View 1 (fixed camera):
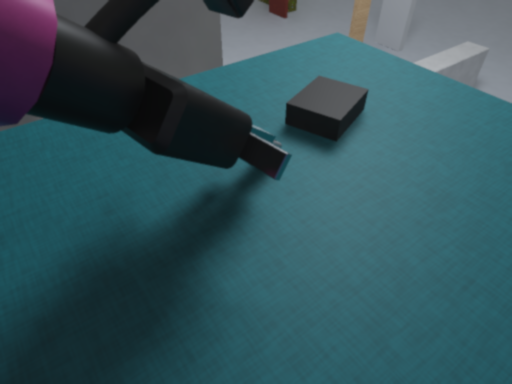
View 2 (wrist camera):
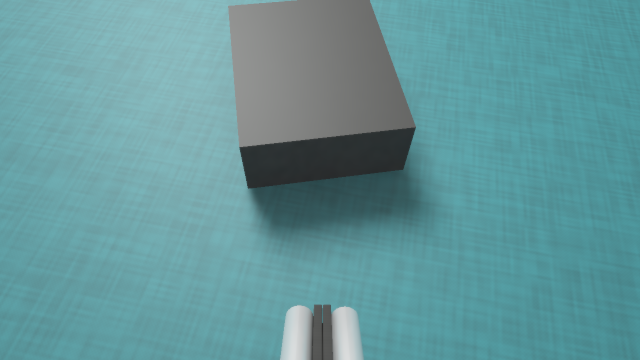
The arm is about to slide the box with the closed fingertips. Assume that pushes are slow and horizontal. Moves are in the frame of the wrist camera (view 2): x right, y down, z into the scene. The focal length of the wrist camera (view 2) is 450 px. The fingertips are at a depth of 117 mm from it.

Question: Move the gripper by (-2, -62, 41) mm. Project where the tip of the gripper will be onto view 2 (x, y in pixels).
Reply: (314, 110)

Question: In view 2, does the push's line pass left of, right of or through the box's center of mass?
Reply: Through it

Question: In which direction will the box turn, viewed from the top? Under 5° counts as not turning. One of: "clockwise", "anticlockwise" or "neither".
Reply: neither

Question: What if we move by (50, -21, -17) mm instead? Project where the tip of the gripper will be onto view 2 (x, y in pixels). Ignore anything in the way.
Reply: (548, 252)

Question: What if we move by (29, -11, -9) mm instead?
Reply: (441, 288)
